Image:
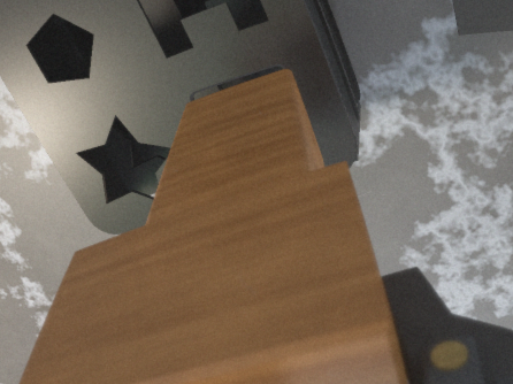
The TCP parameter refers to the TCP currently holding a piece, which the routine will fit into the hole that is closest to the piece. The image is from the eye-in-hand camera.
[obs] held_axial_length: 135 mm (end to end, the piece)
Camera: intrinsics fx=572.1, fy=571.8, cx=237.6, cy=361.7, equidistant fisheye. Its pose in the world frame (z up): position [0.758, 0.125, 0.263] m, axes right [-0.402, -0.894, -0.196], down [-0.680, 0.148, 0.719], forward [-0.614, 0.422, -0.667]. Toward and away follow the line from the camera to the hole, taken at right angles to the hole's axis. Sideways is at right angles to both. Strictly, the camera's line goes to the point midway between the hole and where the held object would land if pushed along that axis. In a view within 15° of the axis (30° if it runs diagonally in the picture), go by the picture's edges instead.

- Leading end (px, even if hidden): [255, 132]
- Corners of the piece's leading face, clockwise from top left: [189, 105], [287, 70], [319, 160], [227, 189]
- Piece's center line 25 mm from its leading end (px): [255, 162]
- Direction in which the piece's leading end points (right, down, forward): [0.03, -0.70, 0.72]
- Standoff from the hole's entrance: 25.8 mm
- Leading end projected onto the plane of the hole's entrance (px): [268, 105]
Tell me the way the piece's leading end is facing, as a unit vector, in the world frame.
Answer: [0.02, 0.17, -0.98]
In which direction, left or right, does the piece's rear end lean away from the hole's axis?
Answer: Right
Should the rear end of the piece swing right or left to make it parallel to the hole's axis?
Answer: Left
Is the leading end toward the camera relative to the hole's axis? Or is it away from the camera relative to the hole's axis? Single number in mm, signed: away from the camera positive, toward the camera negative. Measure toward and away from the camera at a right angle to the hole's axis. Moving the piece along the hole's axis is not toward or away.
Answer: -9.2
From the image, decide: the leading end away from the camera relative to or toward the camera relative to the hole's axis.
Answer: Toward
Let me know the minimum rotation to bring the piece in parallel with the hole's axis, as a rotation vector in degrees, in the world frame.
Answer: [-10, 1, 0]
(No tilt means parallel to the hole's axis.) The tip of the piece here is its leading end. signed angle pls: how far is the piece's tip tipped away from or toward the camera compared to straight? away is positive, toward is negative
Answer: +6.1°
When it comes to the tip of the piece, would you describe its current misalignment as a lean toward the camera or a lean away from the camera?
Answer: Away
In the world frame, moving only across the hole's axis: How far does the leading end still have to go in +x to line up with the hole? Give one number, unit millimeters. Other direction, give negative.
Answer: -5.0
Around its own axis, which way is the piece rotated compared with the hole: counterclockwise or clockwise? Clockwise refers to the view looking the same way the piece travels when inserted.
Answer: Clockwise
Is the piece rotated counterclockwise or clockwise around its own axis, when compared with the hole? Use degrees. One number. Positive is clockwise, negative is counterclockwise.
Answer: 1.7
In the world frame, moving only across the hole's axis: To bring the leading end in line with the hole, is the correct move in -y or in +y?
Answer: +y
